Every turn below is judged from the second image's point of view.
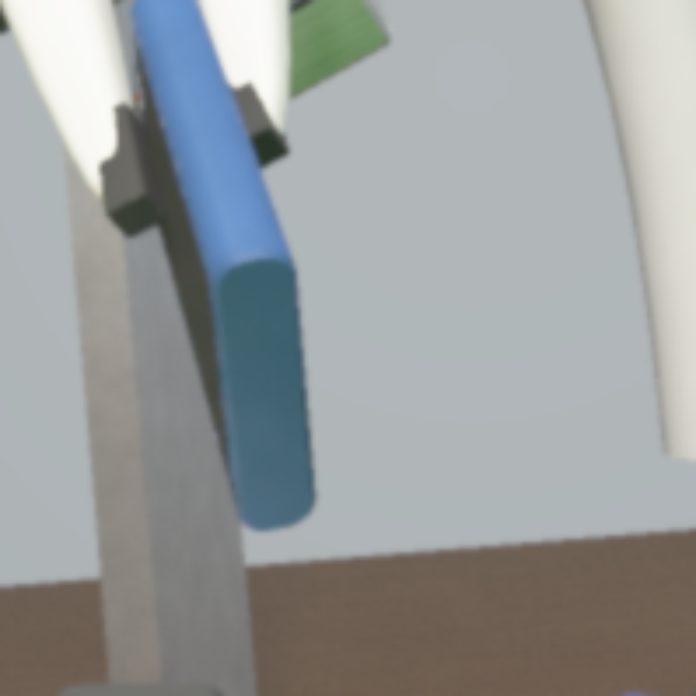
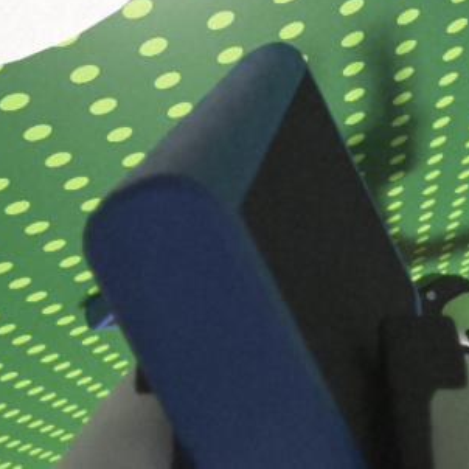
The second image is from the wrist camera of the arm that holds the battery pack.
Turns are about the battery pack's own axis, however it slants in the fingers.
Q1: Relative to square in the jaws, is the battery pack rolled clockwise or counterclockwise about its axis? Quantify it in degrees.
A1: Counterclockwise, 25.3 deg
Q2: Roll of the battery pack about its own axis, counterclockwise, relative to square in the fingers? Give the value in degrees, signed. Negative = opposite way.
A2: 25.3
